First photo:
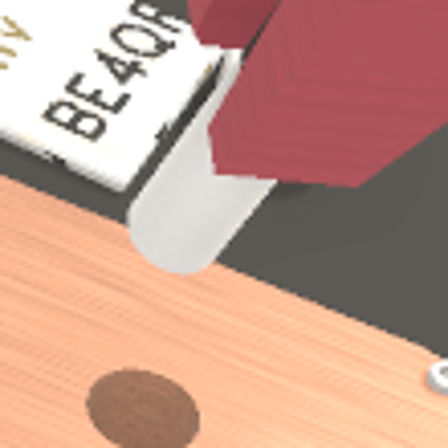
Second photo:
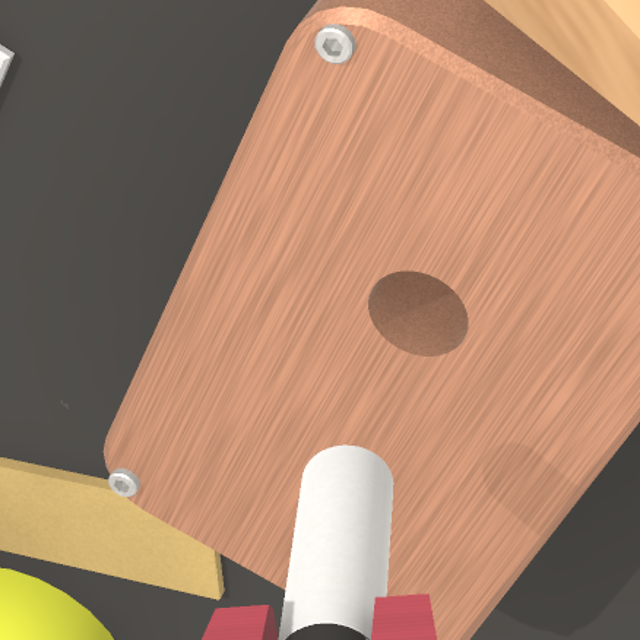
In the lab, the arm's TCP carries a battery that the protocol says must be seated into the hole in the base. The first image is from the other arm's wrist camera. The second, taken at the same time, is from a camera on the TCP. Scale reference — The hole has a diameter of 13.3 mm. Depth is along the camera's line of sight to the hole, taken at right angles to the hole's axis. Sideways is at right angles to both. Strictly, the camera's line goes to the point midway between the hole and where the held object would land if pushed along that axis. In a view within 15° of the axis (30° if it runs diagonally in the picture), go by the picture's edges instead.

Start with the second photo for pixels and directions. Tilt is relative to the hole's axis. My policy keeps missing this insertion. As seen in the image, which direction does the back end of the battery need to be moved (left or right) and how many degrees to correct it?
Left, 12 degrees

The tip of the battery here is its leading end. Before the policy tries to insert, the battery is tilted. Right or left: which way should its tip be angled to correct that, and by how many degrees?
Right, 12 degrees

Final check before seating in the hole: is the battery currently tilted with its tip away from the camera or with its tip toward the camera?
It is tilted with its tip 14° away from the camera.

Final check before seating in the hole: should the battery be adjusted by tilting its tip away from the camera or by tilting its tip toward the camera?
It should be adjusted by tilting its tip 14° toward the camera.

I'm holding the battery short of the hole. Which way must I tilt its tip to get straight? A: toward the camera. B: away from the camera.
A

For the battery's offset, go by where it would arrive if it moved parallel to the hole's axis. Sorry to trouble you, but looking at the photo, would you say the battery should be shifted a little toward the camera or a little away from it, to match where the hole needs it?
toward

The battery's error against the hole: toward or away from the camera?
Away

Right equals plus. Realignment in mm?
-1.5 mm

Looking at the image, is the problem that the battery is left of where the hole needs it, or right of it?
It's right of it.
